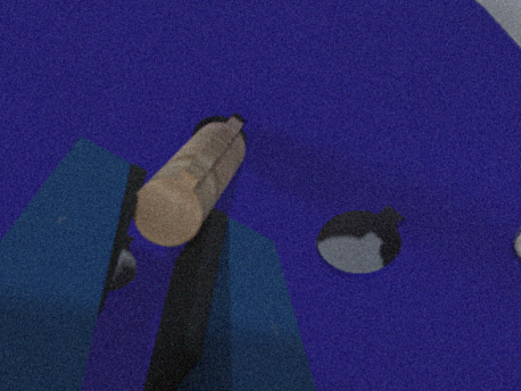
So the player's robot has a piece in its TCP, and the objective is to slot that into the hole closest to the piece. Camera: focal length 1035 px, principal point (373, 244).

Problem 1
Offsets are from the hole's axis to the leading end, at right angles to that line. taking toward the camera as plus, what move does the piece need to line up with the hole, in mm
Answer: -1 mm

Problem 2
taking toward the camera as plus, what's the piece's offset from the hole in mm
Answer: +1 mm

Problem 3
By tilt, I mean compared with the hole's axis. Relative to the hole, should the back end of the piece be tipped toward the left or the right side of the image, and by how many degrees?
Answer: Toward the right side, 5 degrees

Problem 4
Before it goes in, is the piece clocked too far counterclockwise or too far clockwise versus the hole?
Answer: counterclockwise

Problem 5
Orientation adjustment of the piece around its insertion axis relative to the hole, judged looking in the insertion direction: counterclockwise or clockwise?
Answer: clockwise

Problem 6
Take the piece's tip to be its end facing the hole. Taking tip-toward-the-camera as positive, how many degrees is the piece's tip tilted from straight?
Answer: -20 degrees

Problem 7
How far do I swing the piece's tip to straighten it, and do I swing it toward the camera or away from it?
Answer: 20°, toward the camera
